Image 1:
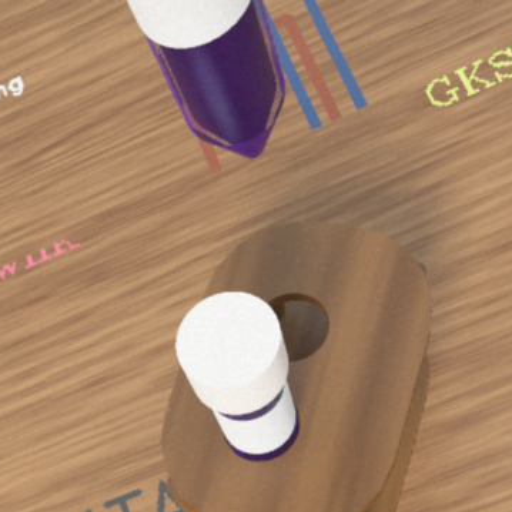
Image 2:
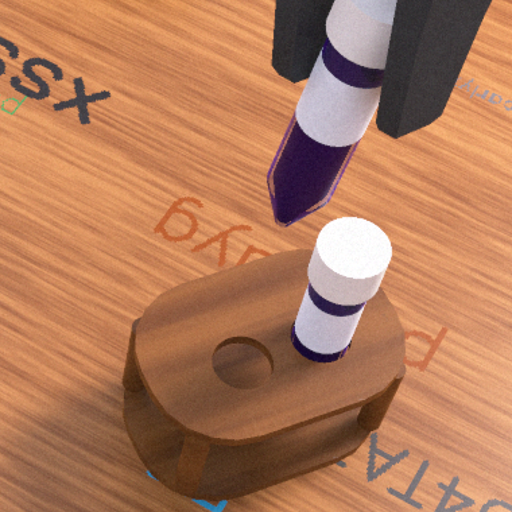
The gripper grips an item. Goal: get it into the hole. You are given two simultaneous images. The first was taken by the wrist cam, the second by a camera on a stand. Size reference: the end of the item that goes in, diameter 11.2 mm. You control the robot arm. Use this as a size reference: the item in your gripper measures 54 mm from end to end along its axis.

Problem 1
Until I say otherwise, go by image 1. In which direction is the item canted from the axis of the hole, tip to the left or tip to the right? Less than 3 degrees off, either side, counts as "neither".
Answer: right

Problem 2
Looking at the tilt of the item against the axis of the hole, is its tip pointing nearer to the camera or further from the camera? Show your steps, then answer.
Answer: Tip at (252, 147)
20 mm back along its center line: (211, 37)
If it were straight, that would be at (221, 19)
The difference has a component of 13.1 px nearer to the camera
At about 8.18 px/mm, that's 13.1 / 8.18 = 1.6 mm
Its top leans asin(1.6 / 20) = 5° that way, so its tip points further from the camera
So: further

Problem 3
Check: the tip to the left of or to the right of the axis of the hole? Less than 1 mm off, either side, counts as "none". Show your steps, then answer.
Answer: Tip at (252, 147), hole at (290, 327)
Gap along the axis ≈ 45.9 mm
Pushed straight in, it lands at (295, 326)
Its miss has a component of 4.6 px to the right
Scale that way ≈ 6.39 px/mm
Offset = 4.6 / 6.39 = 0.7 mm
So: none
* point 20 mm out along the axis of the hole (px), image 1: (274, 262)
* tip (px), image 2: (282, 220)
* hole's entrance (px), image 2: (242, 362)
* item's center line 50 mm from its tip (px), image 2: (380, 11)
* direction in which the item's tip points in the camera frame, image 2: [-0.13, 0.51, 0.85]
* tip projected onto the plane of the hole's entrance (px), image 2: (240, 360)

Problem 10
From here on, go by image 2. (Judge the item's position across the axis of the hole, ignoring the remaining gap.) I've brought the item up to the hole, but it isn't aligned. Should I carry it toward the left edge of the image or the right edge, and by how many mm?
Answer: The right edge, 0.6 mm

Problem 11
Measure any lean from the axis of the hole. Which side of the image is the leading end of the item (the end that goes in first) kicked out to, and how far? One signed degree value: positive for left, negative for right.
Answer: 5°

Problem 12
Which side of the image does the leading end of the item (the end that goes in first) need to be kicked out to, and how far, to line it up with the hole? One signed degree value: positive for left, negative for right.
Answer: -5°
